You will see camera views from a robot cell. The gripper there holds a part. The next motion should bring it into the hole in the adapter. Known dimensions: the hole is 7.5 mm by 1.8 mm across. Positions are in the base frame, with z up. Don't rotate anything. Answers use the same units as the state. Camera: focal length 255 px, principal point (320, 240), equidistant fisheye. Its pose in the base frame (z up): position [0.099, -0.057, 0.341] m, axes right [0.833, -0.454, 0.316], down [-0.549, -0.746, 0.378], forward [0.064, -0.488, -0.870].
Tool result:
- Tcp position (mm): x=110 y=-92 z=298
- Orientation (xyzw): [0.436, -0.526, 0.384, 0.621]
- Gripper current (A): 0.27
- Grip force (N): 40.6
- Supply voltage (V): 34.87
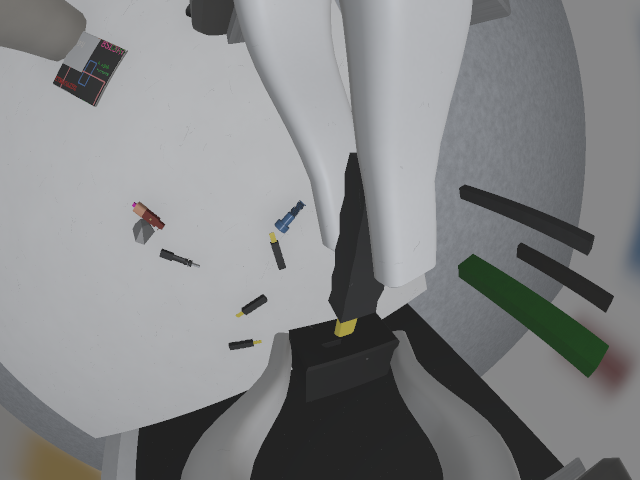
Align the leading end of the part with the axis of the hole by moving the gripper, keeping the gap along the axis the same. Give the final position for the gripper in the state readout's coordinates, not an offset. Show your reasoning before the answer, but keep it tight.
Now at x=110 y=-92 z=298
Move by x=-2 y=2 z=-2
x: 110 - 2 = 108
y: -92 + 2 = -90
z: 298 - 2 = 296
So: x=108 y=-90 z=296
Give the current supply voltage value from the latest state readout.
34.87 V
